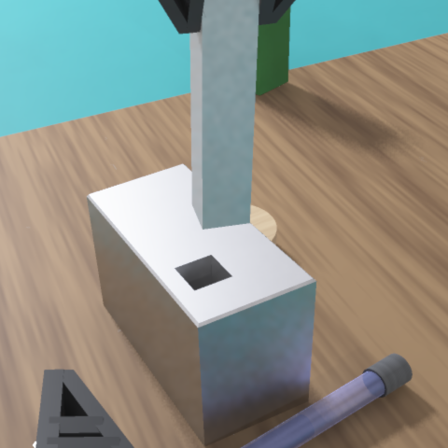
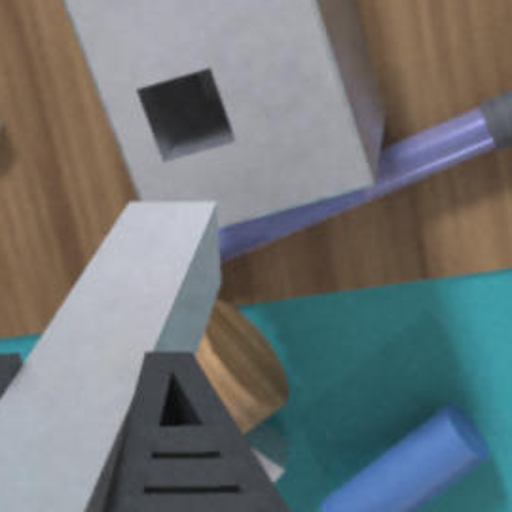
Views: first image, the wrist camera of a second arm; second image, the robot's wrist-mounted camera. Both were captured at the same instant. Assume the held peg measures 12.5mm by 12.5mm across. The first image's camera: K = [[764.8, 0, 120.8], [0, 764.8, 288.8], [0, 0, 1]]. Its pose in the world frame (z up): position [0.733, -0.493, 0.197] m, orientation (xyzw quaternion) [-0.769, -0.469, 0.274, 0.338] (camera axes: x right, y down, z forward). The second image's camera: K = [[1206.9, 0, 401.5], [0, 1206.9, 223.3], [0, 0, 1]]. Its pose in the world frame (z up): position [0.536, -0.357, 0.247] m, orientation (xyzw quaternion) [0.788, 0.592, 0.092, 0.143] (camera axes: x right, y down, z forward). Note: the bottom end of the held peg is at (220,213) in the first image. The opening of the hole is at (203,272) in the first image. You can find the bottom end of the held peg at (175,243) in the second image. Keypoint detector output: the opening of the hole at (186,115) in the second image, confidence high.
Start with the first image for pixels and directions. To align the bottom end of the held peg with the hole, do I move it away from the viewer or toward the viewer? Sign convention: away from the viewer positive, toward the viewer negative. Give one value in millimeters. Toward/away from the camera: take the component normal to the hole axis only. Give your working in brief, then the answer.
The first image: tip at (220,213), hole at (203,272)
The second image: tip at (175,243), hole at (186,115)
Let g be the gap along the axis, d the offset away from the first image's camera, and s the offset to the right in the first image
s ≈ 5.4 mm
In the first image it looks 15.1 mm out along the axis: 0.79 g + 0.61 d - 0.01 s = 15.1
In the second image it looks 15.6 mm out along the axis: 0.32 g - 0.84 d - 0.43 s = 15.6
Solving: g = 27.6 mm, d = -10.8 mm
Final answer: 10.8
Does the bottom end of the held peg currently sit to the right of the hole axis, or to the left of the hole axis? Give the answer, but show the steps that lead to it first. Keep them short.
Tip at (220,213), hole at (203,272)
Gap along the axis ≈ 27.6 mm
Pushed straight in, it lands at (222,294)
Its miss has a component of 18.7 px to the right
Scale that way ≈ 3.46 px/mm
Offset = 18.7 / 3.46 = 5.4 mm
Final answer: right
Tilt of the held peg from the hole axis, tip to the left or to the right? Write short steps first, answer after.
Tip at (220,213)
50 mm back along its center line: (223,22)
If it were straight, that would be at (214,25)
The difference has a component of 8.4 px to the right
At about 4.54 px/mm, that's 8.4 / 4.54 = 1.9 mm
Its back end leans asin(1.9 / 50) = 2° that way, so its tip points to the left
Final answer: left
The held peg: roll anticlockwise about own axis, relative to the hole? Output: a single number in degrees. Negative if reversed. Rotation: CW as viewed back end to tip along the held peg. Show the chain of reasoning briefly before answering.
Across its tip, its midline runs from (197,217) to (243,210)
Matched to the hole, that would run from (199,220) to (240,207)
So it's rolled about 16° clockwise
Final answer: -16
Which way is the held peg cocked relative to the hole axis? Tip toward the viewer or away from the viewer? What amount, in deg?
toward, 1°
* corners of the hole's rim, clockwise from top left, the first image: (174,268), (211,254), (232,276), (194,290)
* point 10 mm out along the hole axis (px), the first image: (201,244)
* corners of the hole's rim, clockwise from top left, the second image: (136,89), (210,67), (236,141), (163,162)
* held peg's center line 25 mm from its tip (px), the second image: (143,309)
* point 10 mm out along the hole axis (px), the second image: (174,131)
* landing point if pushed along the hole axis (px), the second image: (209,185)
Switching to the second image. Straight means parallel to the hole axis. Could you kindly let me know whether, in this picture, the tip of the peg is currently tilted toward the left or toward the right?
The tip is tilted toward the left.
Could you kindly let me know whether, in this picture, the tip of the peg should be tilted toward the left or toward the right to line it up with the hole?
The tip should be tilted toward the right.
